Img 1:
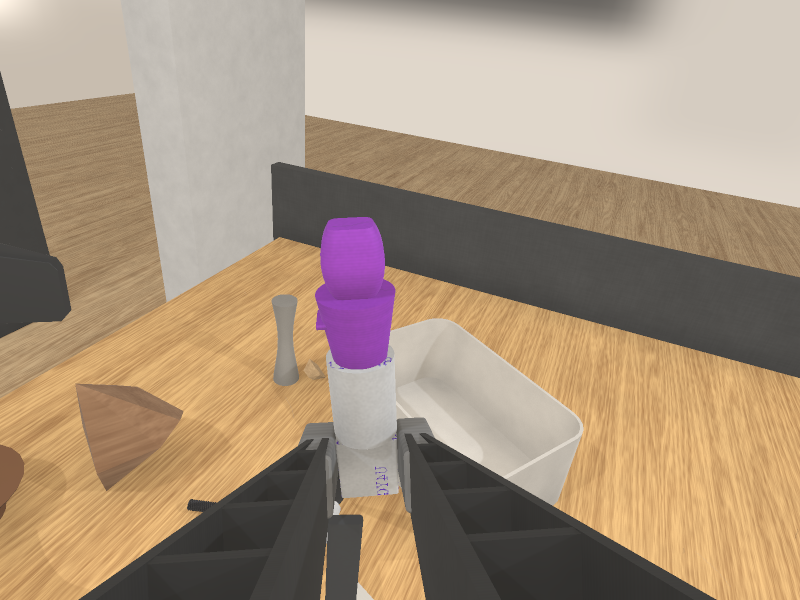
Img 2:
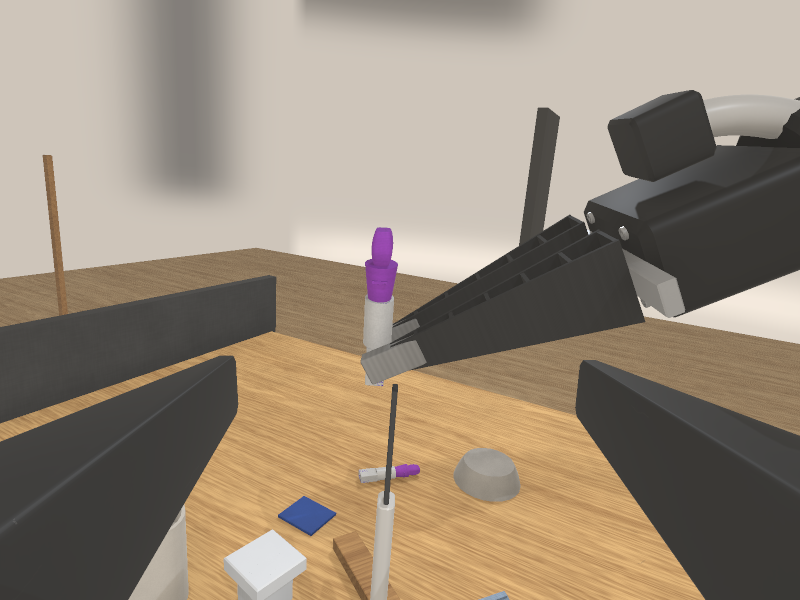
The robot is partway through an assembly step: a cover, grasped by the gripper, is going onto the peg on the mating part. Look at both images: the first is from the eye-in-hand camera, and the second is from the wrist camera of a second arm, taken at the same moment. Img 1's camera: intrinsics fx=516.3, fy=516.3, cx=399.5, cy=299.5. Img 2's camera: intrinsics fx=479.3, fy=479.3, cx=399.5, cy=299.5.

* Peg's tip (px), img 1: (345, 519)
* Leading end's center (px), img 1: (369, 483)
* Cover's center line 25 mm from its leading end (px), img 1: (364, 405)
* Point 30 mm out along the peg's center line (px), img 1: (351, 421)
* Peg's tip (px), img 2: (395, 387)
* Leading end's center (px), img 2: (375, 378)
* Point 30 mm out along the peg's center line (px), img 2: (400, 322)
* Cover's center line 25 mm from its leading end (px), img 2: (378, 327)
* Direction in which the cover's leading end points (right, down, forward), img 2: [-0.07, 0.93, 0.36]
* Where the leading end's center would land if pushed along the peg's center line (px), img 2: (374, 380)
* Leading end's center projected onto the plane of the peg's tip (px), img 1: (369, 486)
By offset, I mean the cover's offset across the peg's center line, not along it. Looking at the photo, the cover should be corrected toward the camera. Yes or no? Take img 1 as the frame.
Yes
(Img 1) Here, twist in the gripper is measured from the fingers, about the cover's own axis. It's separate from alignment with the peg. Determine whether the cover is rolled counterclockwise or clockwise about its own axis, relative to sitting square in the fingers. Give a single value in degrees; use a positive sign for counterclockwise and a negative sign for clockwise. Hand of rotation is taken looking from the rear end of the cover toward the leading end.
0.0
